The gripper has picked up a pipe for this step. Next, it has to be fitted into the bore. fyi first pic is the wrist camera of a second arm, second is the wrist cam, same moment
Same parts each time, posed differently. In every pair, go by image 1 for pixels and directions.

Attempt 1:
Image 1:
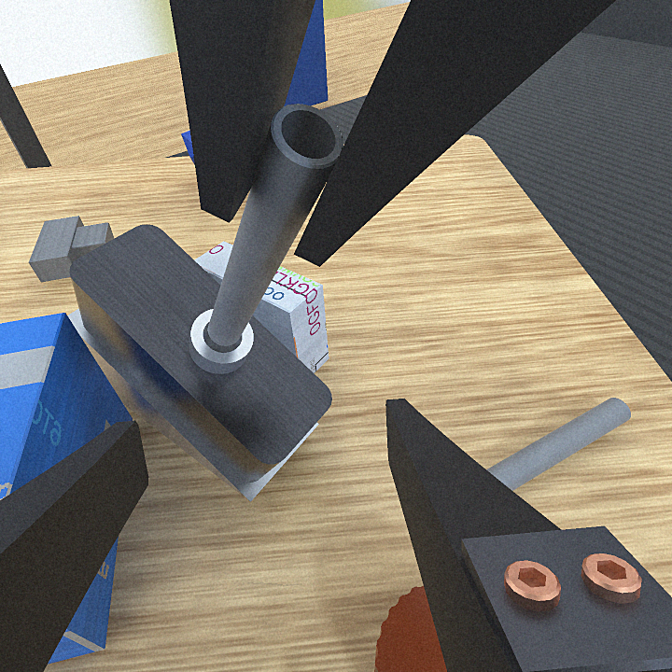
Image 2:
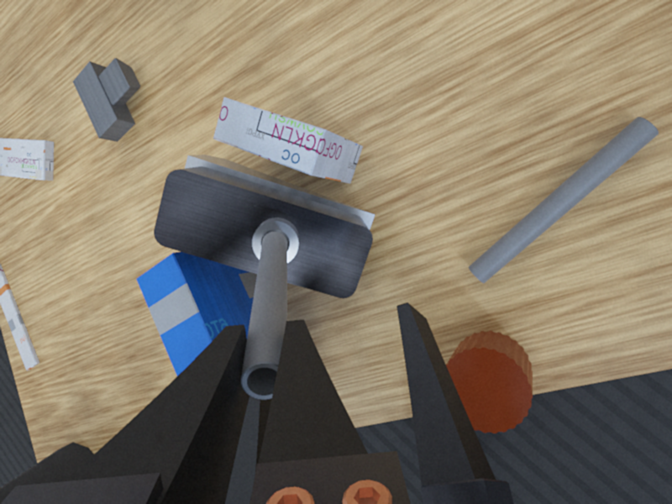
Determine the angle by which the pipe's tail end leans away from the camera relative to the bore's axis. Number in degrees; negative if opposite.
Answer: -9

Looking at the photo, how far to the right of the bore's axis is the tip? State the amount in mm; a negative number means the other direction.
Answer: 0.1

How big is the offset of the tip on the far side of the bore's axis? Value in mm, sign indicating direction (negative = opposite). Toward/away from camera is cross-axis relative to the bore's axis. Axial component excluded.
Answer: 0.6

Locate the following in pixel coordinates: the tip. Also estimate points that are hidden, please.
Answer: (224, 330)

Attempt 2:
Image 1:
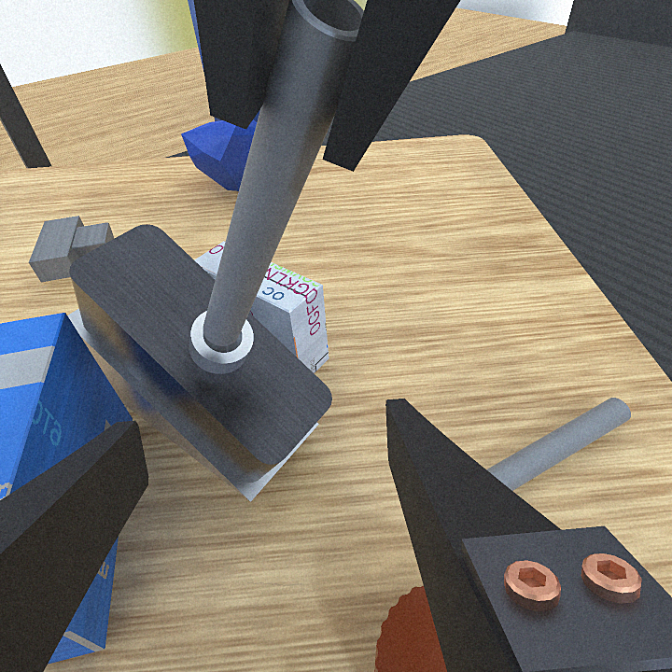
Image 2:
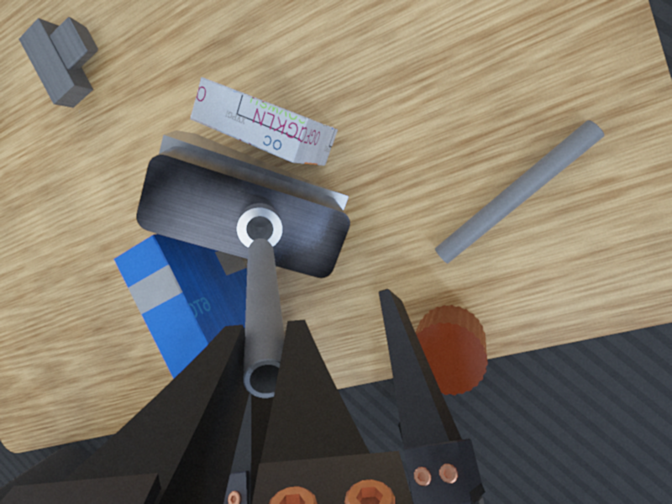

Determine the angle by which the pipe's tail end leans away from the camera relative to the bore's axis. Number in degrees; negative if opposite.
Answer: 0

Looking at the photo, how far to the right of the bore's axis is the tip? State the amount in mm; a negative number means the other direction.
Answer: -0.8

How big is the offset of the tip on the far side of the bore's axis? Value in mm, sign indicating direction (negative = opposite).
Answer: -5.1

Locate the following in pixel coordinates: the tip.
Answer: (221, 329)

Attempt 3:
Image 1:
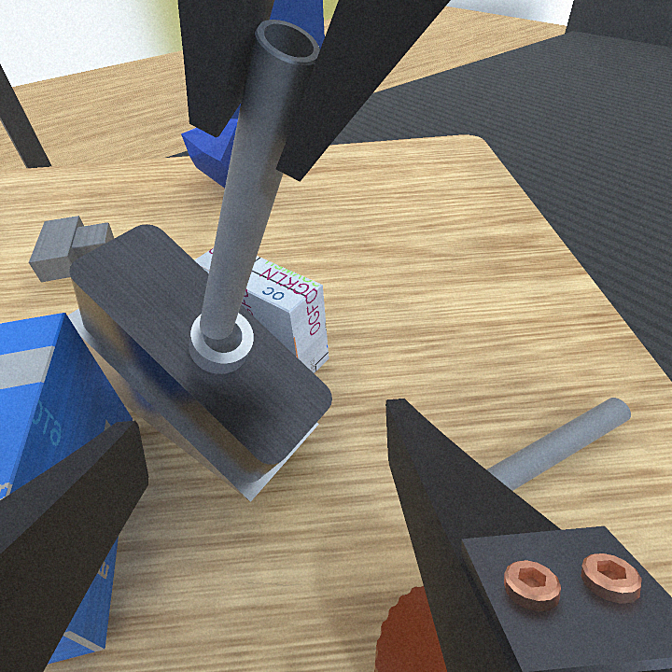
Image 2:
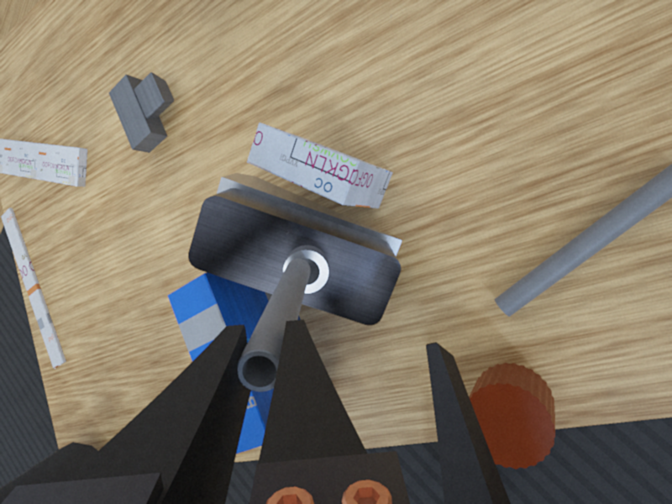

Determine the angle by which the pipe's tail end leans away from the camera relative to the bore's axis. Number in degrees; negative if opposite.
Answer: 2

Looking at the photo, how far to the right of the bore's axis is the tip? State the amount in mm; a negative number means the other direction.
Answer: -2.7

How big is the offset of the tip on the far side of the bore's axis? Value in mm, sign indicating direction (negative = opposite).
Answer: 1.9

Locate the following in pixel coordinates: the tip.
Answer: (216, 324)

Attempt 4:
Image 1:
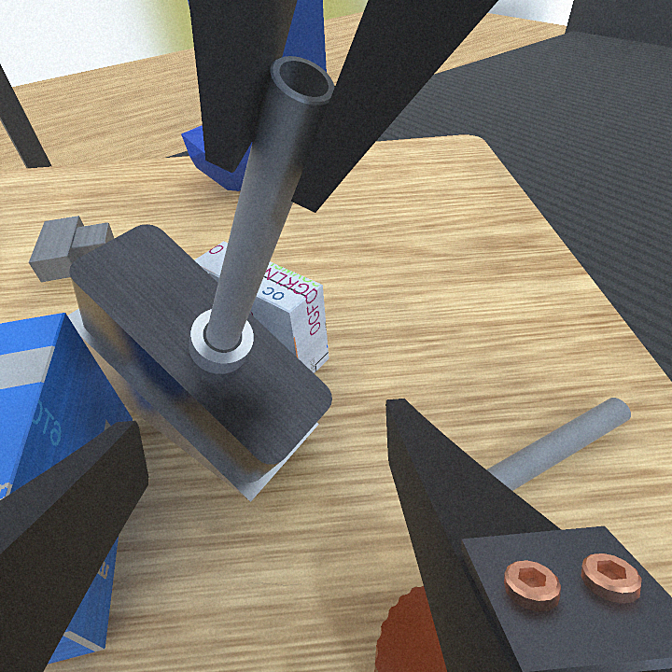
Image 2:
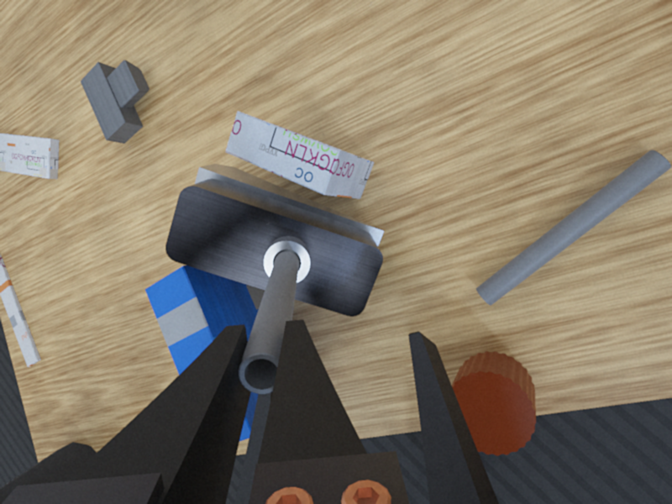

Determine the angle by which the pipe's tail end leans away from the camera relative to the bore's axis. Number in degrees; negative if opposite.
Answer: 0

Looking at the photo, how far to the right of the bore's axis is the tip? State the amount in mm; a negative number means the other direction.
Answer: 0.0

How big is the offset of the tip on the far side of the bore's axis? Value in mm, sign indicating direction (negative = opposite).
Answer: 0.0

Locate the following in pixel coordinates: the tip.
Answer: (223, 334)

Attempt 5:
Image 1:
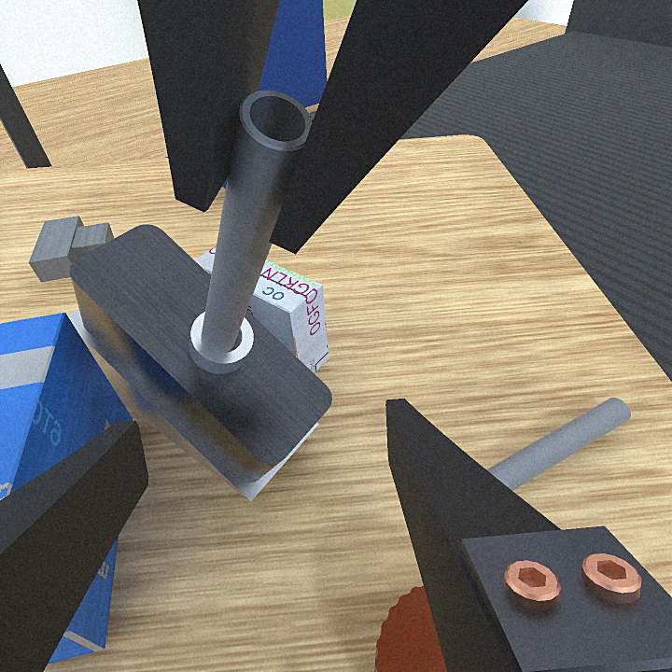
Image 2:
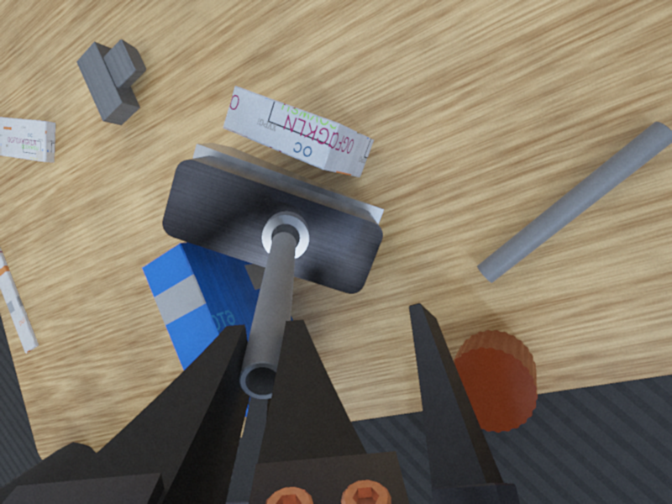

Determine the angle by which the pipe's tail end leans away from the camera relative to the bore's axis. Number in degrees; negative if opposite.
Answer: -6

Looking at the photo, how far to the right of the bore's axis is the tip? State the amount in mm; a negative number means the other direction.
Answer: -1.1

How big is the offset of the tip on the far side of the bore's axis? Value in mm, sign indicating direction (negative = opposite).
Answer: -2.1

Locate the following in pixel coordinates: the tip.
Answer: (218, 338)
